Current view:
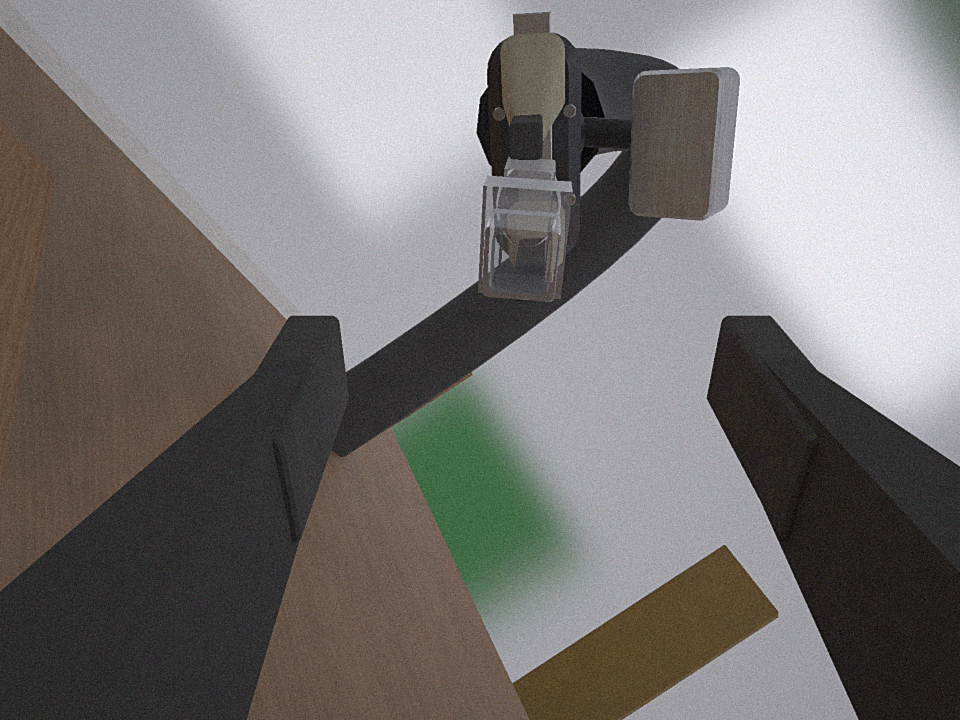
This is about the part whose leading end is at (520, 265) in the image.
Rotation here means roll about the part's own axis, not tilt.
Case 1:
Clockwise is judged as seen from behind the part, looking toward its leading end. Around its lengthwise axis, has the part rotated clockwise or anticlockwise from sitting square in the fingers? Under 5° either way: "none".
Anticlockwise

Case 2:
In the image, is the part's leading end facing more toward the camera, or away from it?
Toward
